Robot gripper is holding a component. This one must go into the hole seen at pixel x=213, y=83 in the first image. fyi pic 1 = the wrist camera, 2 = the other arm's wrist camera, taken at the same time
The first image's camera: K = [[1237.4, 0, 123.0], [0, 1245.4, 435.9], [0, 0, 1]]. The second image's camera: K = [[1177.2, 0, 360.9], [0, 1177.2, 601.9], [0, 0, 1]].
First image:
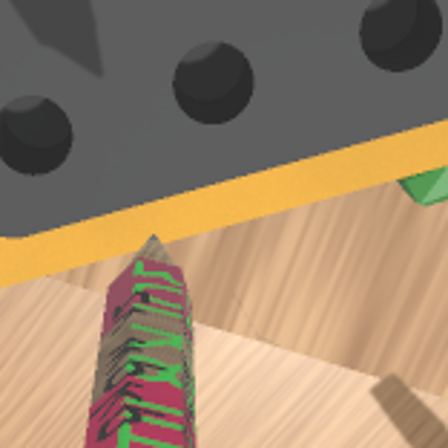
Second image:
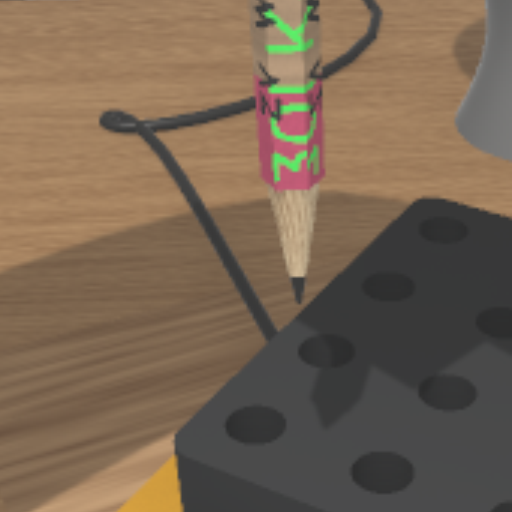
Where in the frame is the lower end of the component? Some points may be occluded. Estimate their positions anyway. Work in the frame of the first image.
(153, 238)
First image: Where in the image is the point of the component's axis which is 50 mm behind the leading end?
(145, 385)
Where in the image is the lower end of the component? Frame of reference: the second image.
(299, 302)
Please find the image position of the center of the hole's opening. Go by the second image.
(382, 472)
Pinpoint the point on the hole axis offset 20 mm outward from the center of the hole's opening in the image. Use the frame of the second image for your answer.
(386, 395)
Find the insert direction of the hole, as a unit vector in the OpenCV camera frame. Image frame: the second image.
[-0.02, 0.68, 0.74]
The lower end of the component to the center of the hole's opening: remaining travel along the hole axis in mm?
42.1 mm
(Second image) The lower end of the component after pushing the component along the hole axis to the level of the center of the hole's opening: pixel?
(303, 476)
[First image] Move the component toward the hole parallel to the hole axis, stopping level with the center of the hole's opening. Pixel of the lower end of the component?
(148, 162)
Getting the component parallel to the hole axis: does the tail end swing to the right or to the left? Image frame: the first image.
Right
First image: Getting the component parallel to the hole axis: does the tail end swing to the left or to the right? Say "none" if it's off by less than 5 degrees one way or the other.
none
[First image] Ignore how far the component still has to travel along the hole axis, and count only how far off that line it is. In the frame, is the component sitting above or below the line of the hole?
Below
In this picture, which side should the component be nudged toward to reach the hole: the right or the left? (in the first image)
It should be nudged toward the right.
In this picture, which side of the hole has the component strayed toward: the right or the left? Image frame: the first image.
It has strayed toward the left.
